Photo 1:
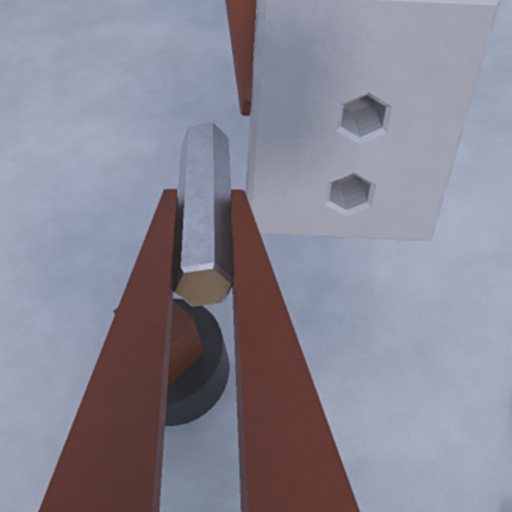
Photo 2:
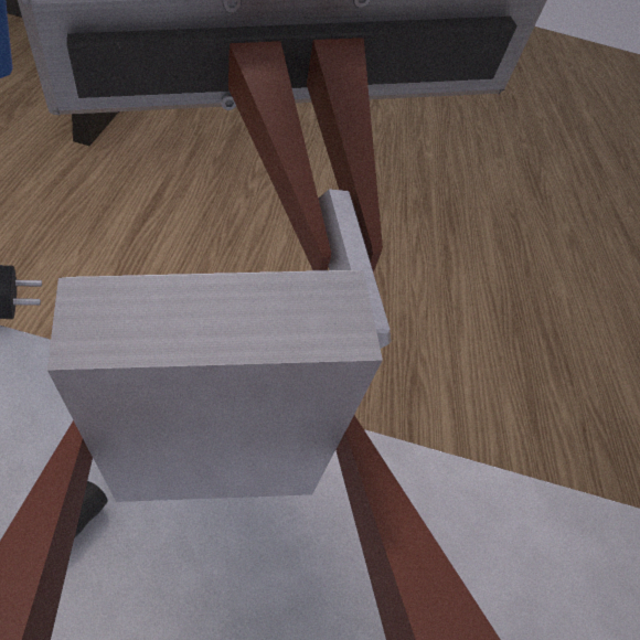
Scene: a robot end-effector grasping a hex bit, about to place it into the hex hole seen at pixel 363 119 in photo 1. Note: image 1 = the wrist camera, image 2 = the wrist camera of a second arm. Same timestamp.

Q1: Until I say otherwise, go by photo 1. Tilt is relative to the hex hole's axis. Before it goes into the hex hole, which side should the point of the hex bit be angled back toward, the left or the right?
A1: It should be angled back toward the right.

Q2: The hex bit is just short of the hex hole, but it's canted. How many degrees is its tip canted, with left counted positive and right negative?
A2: +3°

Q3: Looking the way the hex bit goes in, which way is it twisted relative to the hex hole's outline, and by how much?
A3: Clockwise, 19°

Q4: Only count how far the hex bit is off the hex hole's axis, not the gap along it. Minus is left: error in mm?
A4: -31.5 mm

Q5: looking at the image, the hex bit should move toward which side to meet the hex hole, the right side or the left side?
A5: the right side

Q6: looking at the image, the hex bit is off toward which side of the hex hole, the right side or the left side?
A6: the left side
